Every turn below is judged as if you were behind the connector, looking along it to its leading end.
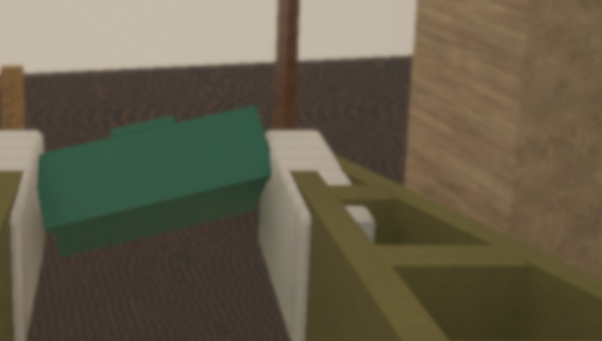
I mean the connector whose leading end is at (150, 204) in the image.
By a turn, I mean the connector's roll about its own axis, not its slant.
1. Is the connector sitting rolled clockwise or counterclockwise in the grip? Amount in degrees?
13.4° counterclockwise
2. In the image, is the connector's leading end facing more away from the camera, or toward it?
Away
